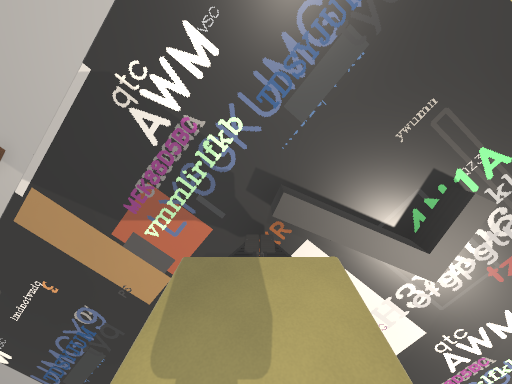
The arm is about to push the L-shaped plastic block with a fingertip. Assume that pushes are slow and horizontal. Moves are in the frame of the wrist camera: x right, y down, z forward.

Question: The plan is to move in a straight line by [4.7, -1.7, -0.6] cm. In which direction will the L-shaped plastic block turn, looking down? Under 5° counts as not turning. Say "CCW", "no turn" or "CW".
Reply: CW
